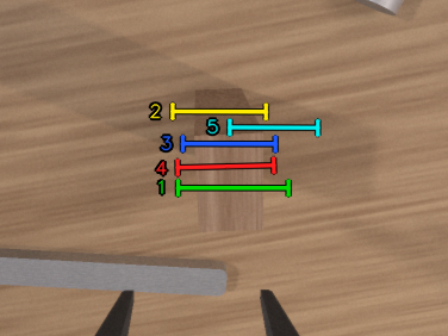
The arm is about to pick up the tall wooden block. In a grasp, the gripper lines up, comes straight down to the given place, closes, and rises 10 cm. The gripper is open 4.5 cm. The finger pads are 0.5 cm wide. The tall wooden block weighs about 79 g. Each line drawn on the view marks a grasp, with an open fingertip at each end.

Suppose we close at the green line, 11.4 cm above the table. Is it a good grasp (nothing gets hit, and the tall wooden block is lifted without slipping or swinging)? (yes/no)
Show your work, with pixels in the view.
Open fingertips: [178, 188] and [288, 188]
Way in: clear.
Between the pads: nothing. They close 0.6 cm short of it.
Answer: no
